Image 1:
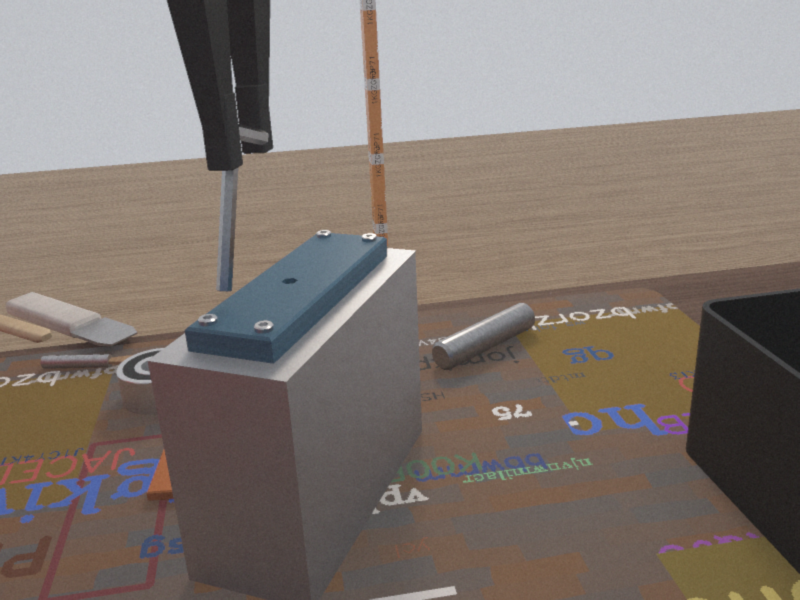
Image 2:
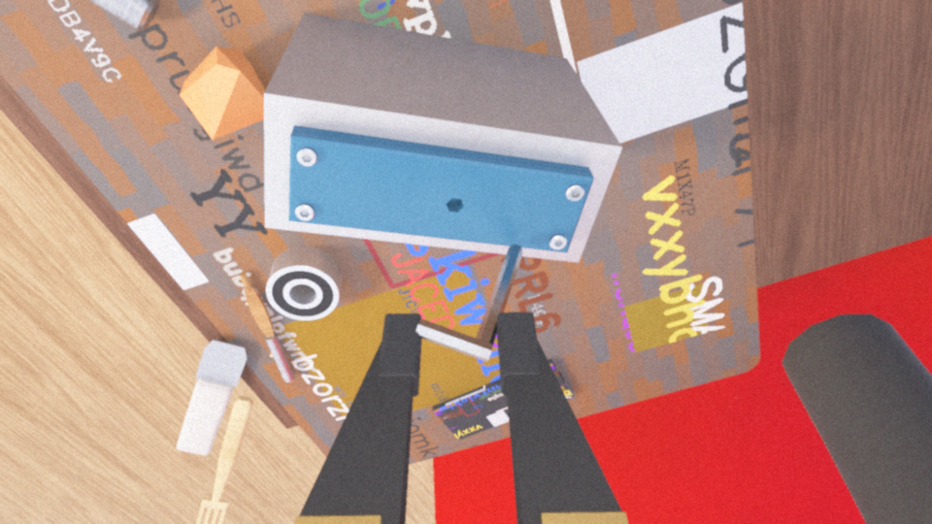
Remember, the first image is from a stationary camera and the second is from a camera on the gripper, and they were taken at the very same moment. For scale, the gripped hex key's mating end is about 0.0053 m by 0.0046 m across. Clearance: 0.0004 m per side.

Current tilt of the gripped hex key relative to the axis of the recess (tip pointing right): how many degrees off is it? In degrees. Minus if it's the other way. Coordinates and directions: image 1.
-10
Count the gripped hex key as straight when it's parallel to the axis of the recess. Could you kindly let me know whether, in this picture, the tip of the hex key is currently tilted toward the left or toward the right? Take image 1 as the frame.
The tip is tilted toward the left.
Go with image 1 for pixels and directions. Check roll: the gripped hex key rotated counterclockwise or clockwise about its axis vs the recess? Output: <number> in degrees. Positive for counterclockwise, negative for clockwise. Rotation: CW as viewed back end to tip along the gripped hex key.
-2
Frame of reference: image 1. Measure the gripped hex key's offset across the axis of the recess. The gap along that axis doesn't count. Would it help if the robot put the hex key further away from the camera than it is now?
Yes
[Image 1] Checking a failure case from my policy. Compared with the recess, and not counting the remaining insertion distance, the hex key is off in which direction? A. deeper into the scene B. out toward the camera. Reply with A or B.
B
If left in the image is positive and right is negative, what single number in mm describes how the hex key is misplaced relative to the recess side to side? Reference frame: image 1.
+22.8 mm
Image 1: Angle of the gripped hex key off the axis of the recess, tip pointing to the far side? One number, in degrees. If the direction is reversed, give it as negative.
-16
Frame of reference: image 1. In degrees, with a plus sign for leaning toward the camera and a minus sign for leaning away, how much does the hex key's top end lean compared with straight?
-16°
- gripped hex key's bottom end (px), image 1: [224, 291]
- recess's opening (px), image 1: [289, 281]
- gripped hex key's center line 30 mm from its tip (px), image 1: [228, 201]
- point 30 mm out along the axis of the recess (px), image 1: [281, 200]
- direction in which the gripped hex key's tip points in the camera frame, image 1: [-0.07, 0.99, 0.10]
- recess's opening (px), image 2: [455, 205]
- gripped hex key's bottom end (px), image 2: [516, 249]
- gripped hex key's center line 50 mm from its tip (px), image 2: [484, 341]
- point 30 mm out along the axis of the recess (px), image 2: [461, 258]
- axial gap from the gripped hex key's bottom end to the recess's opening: 4.5 mm
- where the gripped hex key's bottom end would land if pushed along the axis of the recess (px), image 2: [514, 242]
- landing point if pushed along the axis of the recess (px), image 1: [225, 303]
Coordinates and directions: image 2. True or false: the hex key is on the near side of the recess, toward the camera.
False
